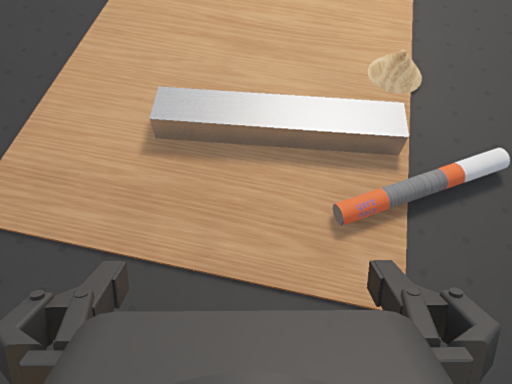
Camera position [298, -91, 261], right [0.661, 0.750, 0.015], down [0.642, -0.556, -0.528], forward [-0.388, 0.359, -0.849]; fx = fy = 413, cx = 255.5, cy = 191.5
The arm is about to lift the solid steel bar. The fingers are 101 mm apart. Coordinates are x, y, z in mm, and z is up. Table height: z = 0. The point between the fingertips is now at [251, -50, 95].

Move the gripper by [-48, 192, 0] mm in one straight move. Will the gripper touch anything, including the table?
No.

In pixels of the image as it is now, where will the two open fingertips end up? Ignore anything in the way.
[348, 29] and [506, 30]

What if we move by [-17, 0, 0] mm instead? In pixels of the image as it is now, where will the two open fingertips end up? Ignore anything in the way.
[108, 247] and [339, 246]

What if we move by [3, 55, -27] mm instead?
[235, 230] and [428, 230]

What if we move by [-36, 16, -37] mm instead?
[134, 232] and [319, 231]

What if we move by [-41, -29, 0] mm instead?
[19, 249] and [253, 248]
